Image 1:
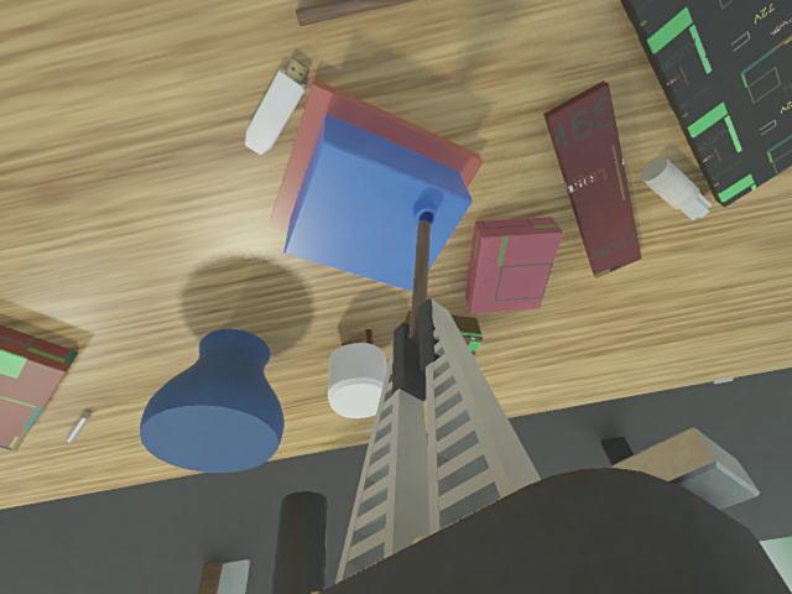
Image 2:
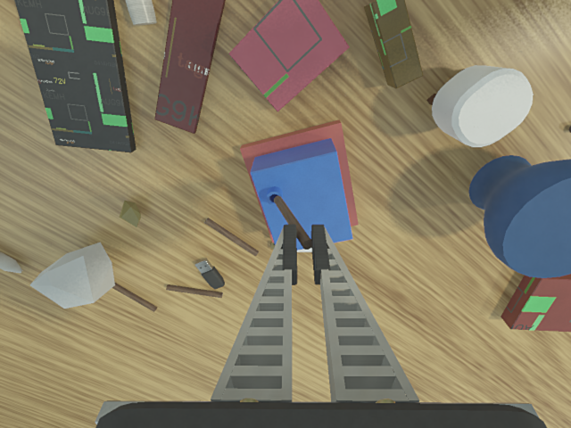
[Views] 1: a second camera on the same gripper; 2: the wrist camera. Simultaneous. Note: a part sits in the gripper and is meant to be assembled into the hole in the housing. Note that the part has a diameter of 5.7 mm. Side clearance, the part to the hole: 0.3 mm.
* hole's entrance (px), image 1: [426, 219]
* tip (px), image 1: [424, 225]
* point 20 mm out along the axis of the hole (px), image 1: [434, 245]
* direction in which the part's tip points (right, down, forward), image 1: [0.08, -0.83, 0.55]
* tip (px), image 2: [278, 199]
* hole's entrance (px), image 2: [274, 198]
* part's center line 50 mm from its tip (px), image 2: [304, 239]
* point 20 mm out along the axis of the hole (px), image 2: [272, 213]
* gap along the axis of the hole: 2.0 mm
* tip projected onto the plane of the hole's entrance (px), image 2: [278, 198]
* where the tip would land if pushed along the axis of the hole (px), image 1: [423, 223]
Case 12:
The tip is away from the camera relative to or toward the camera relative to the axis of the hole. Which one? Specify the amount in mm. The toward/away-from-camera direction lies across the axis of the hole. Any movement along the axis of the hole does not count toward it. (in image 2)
toward, 0.5 mm
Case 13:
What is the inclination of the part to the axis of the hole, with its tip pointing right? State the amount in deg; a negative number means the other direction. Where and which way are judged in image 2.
-17
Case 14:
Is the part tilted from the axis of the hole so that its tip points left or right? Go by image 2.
left
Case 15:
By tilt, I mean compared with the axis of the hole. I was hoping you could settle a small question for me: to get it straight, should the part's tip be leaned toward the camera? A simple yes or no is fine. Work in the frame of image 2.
Yes
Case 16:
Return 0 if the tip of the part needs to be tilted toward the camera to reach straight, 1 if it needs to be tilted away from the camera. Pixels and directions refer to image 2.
0
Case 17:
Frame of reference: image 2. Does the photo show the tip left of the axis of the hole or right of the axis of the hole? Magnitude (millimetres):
right, 2.3 mm
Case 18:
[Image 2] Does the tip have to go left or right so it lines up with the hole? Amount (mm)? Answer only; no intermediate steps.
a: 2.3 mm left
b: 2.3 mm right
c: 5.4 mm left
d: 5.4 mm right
a
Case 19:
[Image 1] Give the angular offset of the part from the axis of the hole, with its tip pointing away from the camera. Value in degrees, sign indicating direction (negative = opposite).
-12
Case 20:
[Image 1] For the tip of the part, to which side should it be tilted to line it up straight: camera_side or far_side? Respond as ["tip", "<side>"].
["tip", "far_side"]
